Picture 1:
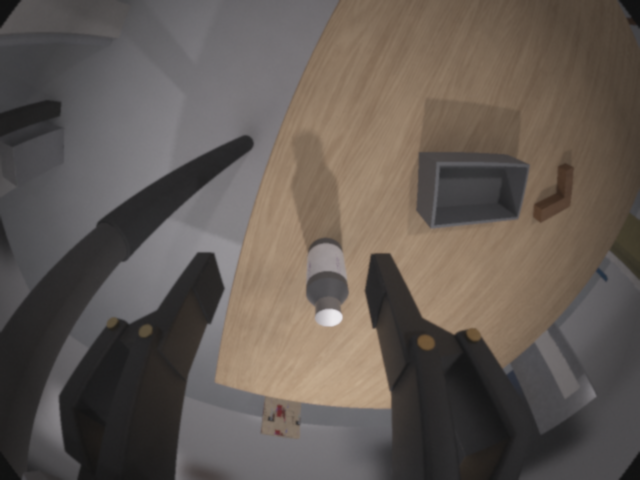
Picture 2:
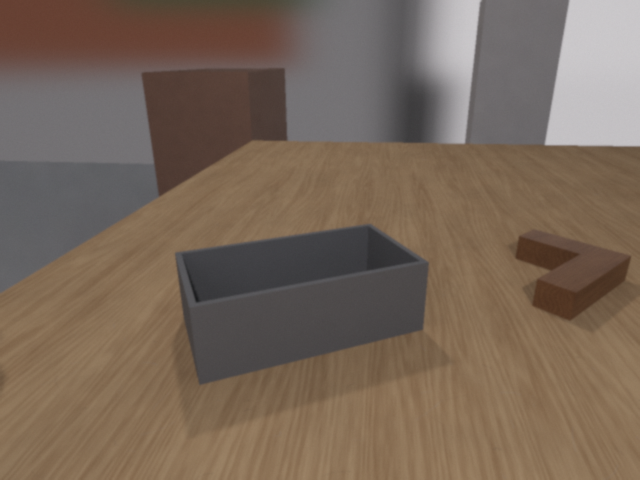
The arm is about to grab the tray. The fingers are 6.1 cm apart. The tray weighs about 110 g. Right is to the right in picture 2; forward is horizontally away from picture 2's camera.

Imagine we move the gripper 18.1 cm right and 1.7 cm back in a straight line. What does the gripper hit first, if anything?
Nothing
